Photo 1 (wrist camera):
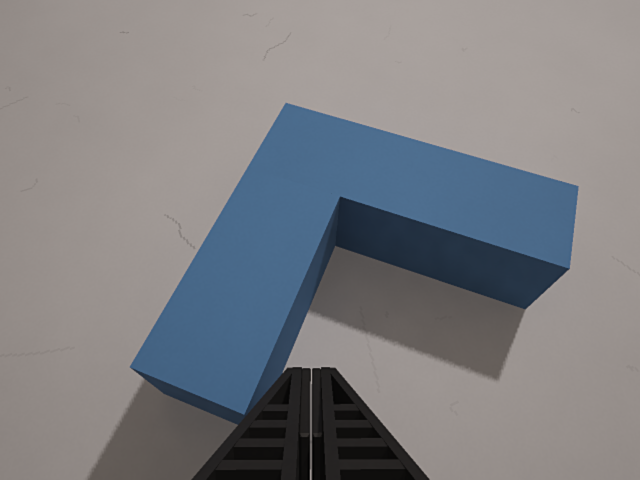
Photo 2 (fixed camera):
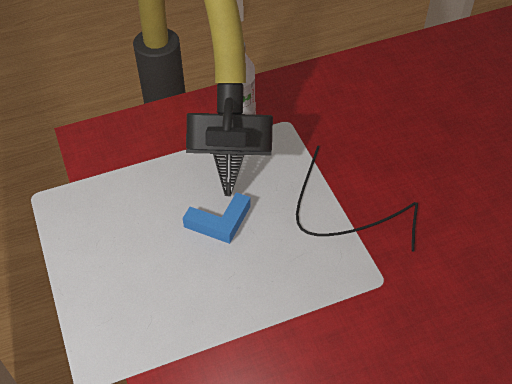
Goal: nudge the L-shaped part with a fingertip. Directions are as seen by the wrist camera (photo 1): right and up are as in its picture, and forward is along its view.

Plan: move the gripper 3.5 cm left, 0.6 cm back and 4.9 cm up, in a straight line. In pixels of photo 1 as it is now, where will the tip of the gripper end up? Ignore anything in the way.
[122, 144]

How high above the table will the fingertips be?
4.9 cm

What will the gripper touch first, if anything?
The L-shaped part

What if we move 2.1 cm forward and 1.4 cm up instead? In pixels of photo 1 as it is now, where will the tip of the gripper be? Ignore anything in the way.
[312, 310]

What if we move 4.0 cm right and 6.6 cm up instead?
[510, 63]
